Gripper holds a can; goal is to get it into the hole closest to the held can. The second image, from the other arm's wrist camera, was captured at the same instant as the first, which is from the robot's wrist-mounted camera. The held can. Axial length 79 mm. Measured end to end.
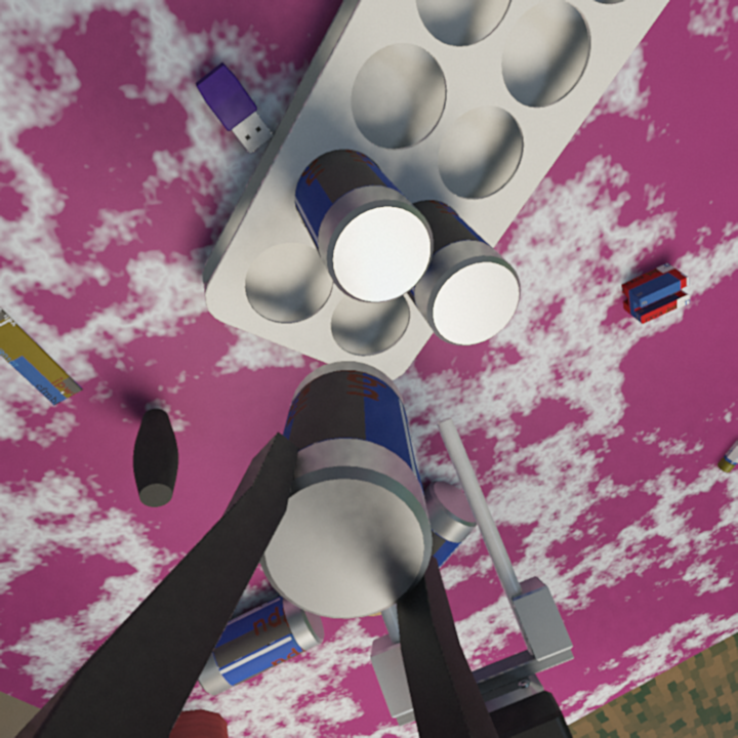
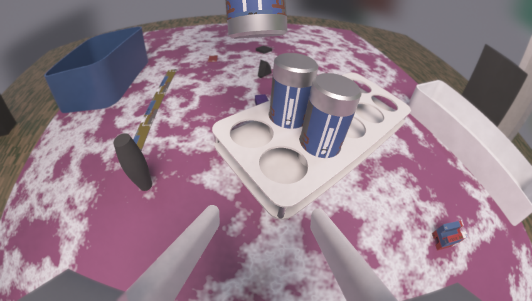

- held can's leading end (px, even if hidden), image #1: x=347, y=413
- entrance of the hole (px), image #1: x=289, y=284
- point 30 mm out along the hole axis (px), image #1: x=302, y=318
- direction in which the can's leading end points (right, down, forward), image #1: [-0.02, -0.30, 0.95]
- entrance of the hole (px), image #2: x=251, y=132
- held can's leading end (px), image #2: x=258, y=36
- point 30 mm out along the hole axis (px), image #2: x=252, y=104
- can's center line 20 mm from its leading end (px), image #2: x=255, y=6
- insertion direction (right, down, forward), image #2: [-0.05, 0.69, 0.72]
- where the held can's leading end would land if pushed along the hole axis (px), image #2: x=254, y=136
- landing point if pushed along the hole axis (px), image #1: x=299, y=292
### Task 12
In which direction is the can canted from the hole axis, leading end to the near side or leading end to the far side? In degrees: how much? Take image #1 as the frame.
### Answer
far side, 20°
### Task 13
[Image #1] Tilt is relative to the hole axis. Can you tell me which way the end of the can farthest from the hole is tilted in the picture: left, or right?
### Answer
Left
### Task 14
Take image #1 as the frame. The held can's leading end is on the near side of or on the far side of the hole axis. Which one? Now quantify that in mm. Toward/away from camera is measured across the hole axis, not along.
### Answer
far side, 5 mm
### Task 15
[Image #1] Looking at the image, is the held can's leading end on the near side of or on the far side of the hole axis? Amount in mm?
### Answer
far side, 5 mm
